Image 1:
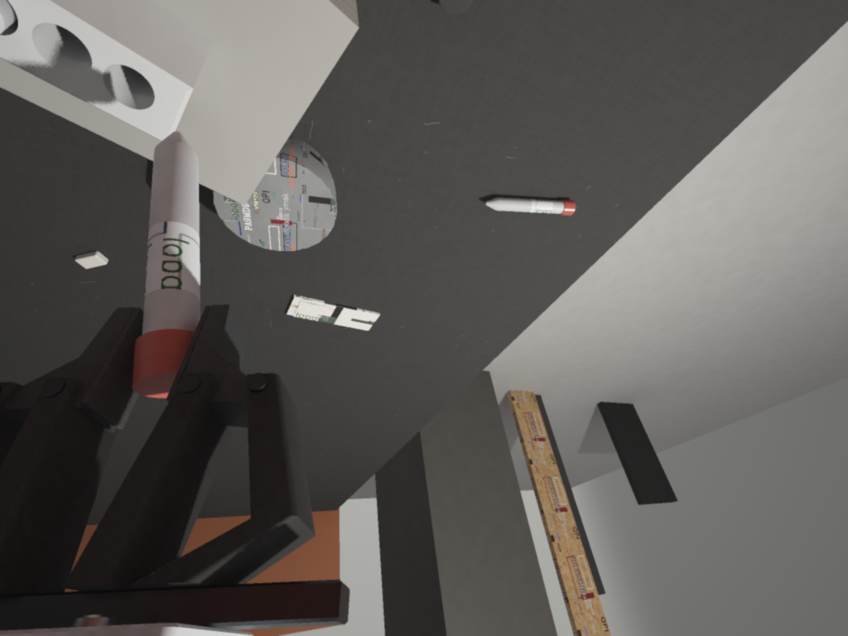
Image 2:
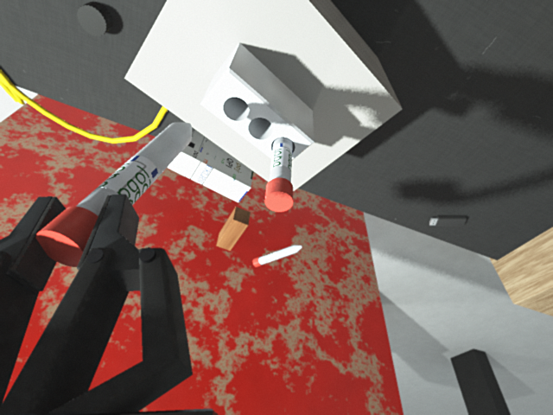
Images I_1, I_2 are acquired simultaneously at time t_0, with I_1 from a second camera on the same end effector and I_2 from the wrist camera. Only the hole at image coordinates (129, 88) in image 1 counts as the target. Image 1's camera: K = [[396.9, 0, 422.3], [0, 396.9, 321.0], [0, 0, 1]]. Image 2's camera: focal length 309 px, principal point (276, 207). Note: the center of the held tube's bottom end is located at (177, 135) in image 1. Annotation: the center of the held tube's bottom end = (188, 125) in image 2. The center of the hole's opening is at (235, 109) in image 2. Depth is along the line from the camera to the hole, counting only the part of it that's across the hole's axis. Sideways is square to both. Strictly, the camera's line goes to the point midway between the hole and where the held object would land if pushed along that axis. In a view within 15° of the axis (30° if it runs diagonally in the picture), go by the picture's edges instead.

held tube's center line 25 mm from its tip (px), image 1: (176, 181)
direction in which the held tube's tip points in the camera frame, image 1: [-0.26, -0.86, 0.45]
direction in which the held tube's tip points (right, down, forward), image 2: [0.19, -0.60, 0.78]
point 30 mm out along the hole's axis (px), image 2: (228, 133)
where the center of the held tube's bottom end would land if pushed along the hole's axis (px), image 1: (192, 96)
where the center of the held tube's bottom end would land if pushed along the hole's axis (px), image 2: (200, 101)
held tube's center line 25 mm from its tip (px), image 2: (169, 144)
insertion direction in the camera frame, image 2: [0.06, -0.71, 0.71]
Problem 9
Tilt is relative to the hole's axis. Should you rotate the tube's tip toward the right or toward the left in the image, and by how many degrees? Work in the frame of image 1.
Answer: Toward the right, 10°
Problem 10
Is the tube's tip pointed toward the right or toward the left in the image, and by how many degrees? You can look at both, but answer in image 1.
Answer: Toward the left, 10°
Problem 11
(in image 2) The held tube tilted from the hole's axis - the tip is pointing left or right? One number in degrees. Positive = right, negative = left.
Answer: 10
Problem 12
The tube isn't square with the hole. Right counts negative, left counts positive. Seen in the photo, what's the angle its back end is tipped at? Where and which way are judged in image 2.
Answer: 10°
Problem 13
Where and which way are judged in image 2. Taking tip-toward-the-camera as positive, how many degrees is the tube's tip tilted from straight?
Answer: -3 degrees
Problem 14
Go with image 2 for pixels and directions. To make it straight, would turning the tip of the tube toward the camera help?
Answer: Yes
